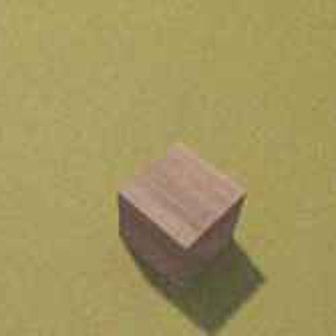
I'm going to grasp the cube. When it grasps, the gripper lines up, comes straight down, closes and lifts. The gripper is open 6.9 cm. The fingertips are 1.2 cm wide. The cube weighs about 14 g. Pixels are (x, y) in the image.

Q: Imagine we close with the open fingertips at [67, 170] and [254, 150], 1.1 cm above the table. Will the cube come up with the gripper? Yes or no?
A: No
